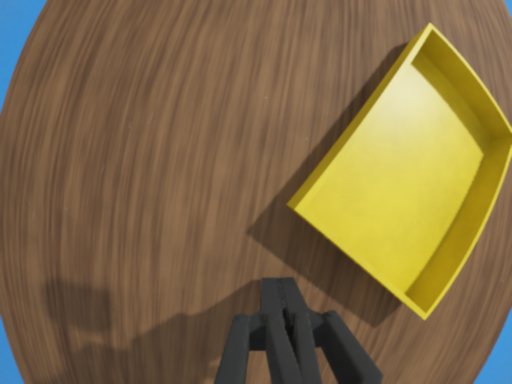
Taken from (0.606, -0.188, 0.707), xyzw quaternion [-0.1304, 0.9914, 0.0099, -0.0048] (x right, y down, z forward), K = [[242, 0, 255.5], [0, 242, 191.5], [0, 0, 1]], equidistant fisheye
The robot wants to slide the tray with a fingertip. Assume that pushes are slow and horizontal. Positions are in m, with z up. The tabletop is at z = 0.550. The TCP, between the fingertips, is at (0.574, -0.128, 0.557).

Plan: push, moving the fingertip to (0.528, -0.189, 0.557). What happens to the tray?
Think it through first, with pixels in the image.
The push goes from (277, 288) to (366, 216).
In the image, it goes mostly right.
The center of mass is at (429, 163).
The push's line passes through the center of mass.
Pushing right, through the center of mass, slides it with almost no turn.
Answer: It slides along with almost no turn.
